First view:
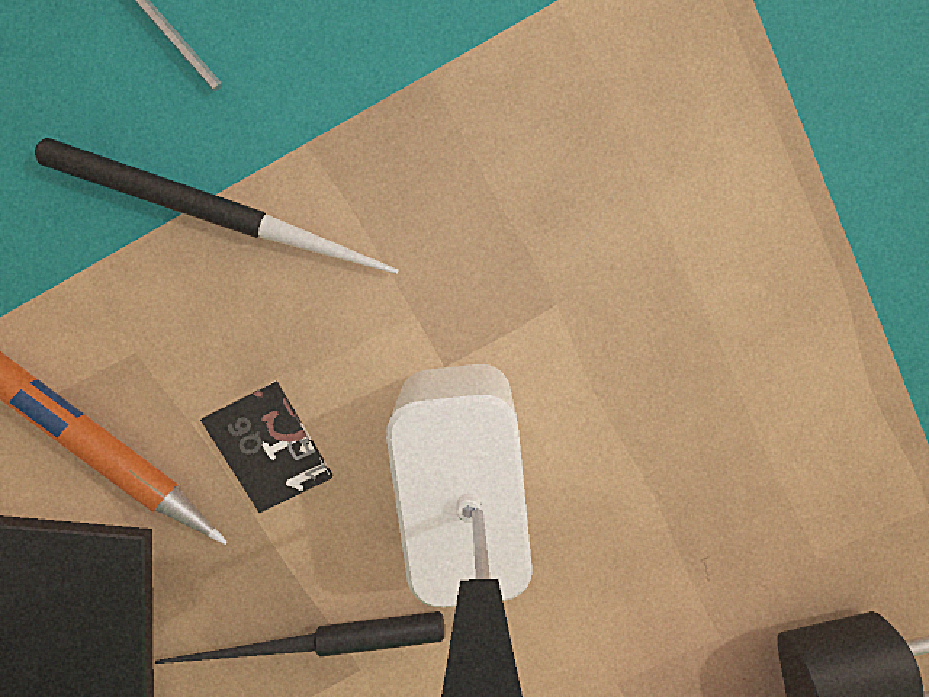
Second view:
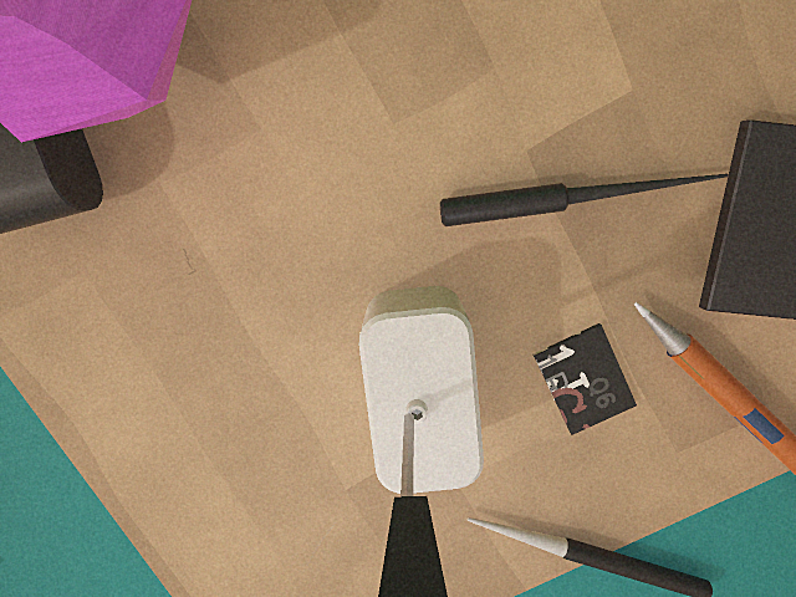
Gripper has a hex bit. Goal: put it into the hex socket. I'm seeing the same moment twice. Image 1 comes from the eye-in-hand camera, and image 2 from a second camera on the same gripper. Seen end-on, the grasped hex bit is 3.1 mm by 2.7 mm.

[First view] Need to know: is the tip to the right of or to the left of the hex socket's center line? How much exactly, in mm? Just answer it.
2.1 mm right
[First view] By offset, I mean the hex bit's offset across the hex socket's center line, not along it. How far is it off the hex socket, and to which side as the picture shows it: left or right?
2.1 mm to the right
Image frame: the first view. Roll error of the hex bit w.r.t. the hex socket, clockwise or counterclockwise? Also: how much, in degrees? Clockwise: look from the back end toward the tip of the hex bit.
Unclear from this view: probably between 24° clockwise and 5° counterclockwise. I'd look again from closer, or from another side.
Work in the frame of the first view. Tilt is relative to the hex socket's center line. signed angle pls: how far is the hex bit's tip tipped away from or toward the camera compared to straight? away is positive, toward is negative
+4°
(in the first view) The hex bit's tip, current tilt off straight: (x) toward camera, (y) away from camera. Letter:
y
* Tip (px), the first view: (477, 513)
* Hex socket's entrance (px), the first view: (468, 511)
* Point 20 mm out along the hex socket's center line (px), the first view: (468, 557)
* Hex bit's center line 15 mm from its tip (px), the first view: (480, 543)
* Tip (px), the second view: (409, 417)
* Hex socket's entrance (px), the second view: (417, 414)
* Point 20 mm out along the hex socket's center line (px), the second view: (418, 451)
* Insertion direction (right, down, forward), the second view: [-0.02, -0.22, 0.98]
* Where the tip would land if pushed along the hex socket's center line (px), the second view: (409, 415)
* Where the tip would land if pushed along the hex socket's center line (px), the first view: (477, 511)
